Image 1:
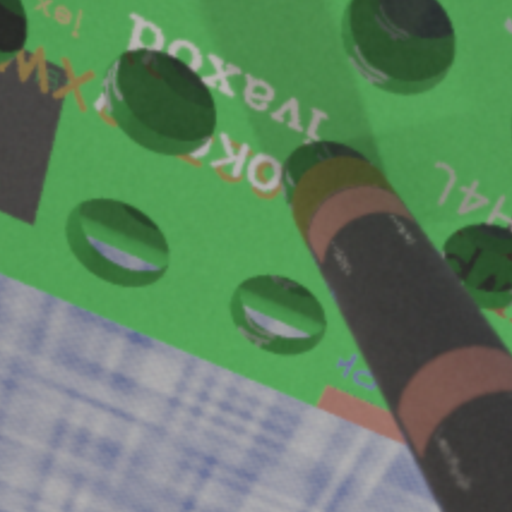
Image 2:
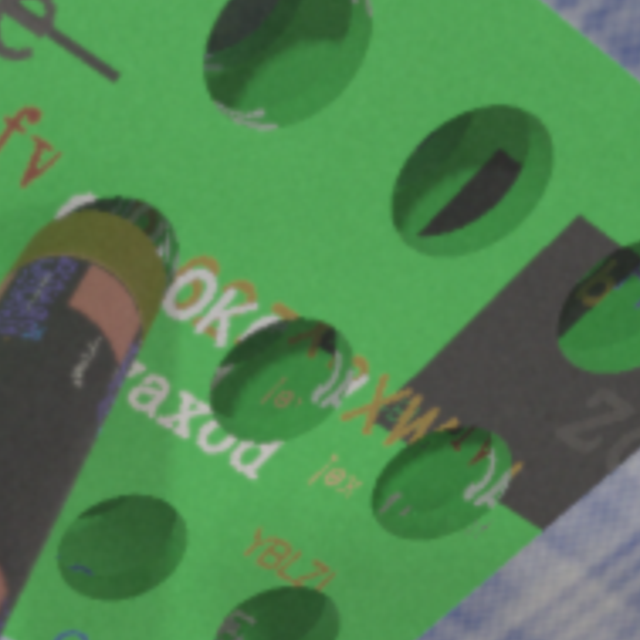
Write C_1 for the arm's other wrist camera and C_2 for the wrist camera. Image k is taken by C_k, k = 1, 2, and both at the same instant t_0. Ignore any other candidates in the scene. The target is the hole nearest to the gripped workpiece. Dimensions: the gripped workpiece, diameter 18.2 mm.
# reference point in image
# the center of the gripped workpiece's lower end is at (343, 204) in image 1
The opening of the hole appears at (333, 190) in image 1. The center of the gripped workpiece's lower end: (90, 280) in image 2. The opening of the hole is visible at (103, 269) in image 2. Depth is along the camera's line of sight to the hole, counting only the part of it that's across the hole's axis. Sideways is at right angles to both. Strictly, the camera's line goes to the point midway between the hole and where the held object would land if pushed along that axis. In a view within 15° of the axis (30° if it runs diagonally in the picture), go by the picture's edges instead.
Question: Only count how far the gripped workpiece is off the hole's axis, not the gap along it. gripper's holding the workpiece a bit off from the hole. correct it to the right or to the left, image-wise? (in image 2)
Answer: to the right

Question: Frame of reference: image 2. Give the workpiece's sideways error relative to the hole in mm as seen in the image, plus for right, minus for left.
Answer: -2 mm

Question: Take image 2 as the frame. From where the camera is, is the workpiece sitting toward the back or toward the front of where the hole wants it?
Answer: front

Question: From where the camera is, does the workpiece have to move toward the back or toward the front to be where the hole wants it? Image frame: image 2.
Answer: back

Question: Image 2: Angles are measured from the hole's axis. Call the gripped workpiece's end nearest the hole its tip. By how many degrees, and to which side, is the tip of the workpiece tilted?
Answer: 22° to the right
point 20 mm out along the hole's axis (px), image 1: (306, 243)
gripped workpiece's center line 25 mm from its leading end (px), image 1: (378, 263)
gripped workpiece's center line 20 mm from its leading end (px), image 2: (49, 351)
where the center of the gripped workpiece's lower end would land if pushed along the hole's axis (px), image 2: (82, 264)
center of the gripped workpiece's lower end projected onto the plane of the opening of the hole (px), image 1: (348, 193)
